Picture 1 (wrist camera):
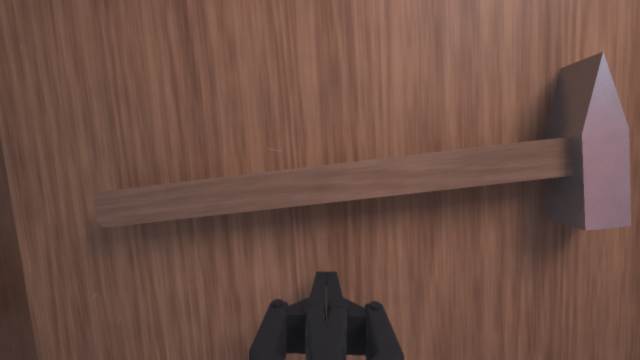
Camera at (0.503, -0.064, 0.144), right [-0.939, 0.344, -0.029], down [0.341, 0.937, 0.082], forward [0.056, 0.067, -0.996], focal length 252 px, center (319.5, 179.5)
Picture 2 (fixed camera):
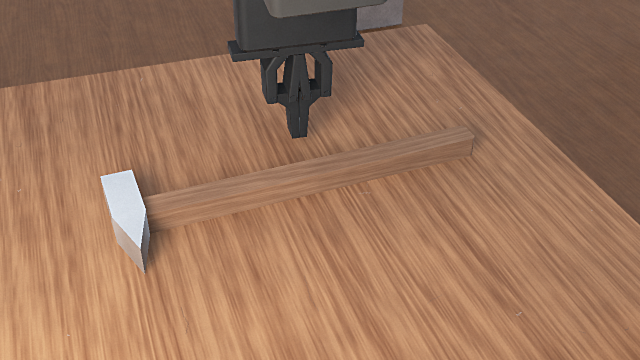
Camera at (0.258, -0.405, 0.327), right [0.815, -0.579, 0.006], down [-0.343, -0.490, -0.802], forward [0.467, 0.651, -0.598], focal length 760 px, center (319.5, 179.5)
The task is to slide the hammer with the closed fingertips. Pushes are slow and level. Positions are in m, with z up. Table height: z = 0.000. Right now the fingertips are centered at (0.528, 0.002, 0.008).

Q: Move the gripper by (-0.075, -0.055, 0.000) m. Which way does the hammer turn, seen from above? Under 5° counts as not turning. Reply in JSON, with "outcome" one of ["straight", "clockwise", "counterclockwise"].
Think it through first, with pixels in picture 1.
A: The push goes from (326, 285) to (424, 146).
In picture 1, it goes mostly up.
The center of mass is at (539, 163).
The push's line passes left of the center of mass.
Pushing up, left of the center of mass, turns it clockwise.
Answer: {"outcome": "clockwise"}
